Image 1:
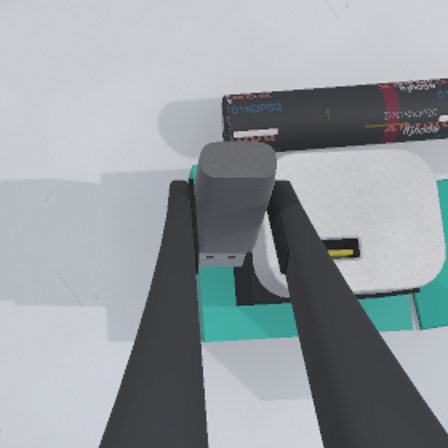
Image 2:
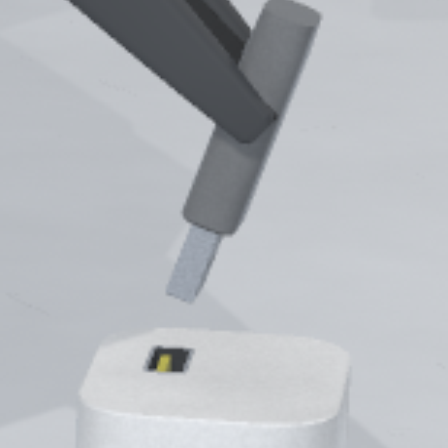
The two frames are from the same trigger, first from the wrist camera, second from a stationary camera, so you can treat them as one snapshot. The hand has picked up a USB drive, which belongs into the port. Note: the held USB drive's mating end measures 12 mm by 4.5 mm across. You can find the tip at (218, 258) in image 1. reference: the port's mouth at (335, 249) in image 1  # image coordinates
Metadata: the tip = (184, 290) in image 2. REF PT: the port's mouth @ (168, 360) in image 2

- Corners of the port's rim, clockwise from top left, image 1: (310, 240), (358, 237), (360, 257), (312, 260)
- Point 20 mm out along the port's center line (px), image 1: (360, 238)
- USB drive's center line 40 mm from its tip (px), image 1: (234, 177)
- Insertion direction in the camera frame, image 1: [-0.03, 0.19, 0.98]
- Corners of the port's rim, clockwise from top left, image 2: (155, 347), (190, 349), (182, 373), (146, 370)
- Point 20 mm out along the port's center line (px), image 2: (174, 227)
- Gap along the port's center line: 2 mm
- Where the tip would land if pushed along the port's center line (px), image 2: (183, 305)
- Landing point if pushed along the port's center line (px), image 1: (217, 259)
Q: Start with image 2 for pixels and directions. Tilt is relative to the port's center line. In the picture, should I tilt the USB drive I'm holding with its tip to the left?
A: No
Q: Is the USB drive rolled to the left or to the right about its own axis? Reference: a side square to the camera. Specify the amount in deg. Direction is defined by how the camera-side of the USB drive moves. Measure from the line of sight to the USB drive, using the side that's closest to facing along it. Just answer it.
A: Left, 3.6°
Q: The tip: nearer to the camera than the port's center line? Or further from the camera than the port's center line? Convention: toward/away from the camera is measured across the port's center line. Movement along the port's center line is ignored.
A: Further
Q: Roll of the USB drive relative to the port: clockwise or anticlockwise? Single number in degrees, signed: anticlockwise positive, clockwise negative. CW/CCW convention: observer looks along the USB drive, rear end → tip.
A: -3.5
